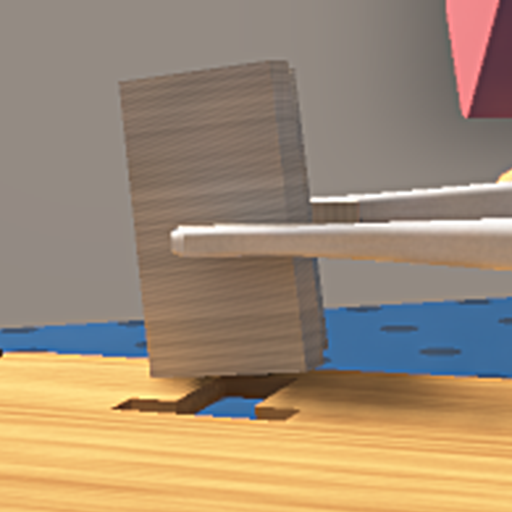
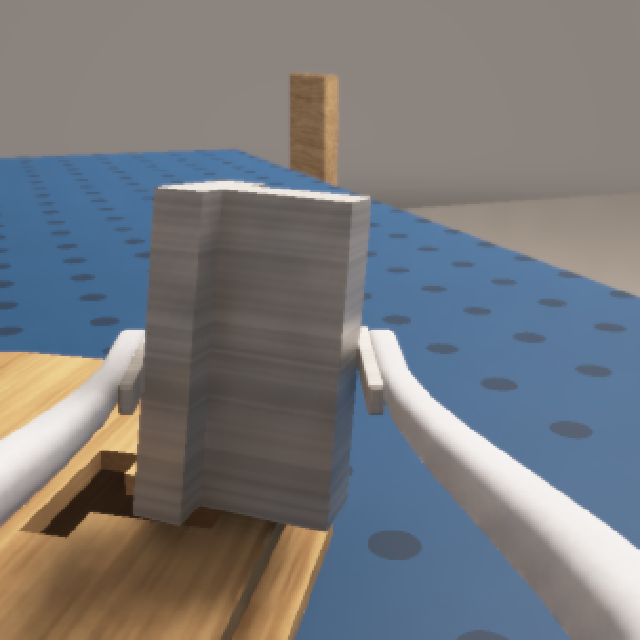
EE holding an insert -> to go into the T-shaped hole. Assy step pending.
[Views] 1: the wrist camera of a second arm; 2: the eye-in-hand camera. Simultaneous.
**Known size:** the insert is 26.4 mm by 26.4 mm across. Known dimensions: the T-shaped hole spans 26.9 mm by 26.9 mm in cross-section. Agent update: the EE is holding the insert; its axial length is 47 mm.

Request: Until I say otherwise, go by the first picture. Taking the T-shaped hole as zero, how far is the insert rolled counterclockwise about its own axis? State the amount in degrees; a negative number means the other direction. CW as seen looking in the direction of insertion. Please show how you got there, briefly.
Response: Across its tip, its midline runs from [188, 365] to [339, 358]
Matched to the T-shaped hole, that would run from [186, 366] to [341, 358]
So it's rolled about 4° clockwise
So: -4
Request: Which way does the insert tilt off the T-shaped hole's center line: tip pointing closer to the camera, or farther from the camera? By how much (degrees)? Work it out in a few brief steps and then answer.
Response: If it were straight, the insert would be seen about 79° from end-on
It's seen about 84° from end-on
Its upper end leans 84 - 79 = 5° farther from the camera, so its tip points closer to the camera
So: closer, 5 deg
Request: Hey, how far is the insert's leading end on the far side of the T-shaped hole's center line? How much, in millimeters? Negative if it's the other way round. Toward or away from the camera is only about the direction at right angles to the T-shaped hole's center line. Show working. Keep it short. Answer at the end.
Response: The first picture: tip at [262, 362], T-shaped hole at [229, 395]
The second picture: tip at [252, 498], T-shaped hole at [142, 496]
Let g be the gap along the axis, d the offset away from the first picture's camera, and s the offset to the right in the first picture
s ≈ 5.3 mm
In the first picture it looks 4.9 mm out along the axis: 0.98 g + 0.22 d = 4.9
In the second picture it looks 16.3 mm across the axis (right is positive): 1.0 d - 0.04 s = 16.3
Solving: g = 1.3 mm, d = 16.5 mm
So: 16.5
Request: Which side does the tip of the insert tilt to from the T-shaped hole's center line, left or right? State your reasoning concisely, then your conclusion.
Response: Tip at [262, 362]
30 mm back along its center line: [240, 173]
If it were straight, that would be at [254, 173]
The difference has a component of 14.1 px left
At about 6.25 px/mm, that's 14.1 / 6.25 = 2.3 mm
Its upper end leans asin(2.3 / 30) = 4° that way, so its tip points right
So: right
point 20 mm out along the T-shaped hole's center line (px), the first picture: [223, 260]
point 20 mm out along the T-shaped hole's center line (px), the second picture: [139, 372]
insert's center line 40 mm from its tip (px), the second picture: [272, 235]
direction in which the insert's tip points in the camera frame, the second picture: [-0.08, 1.00, 0.06]
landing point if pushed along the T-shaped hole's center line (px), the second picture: [252, 506]
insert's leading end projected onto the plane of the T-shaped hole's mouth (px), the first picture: [262, 371]
